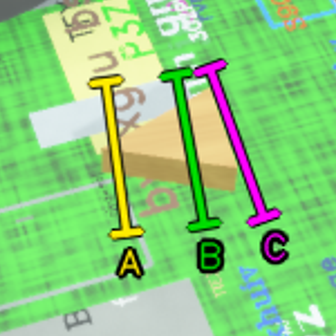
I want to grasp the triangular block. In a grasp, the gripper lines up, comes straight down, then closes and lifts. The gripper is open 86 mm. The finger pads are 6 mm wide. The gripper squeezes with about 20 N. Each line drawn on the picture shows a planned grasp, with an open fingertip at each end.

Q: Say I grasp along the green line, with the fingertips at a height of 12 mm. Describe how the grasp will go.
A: It's held firmly, and lifts cleanly.
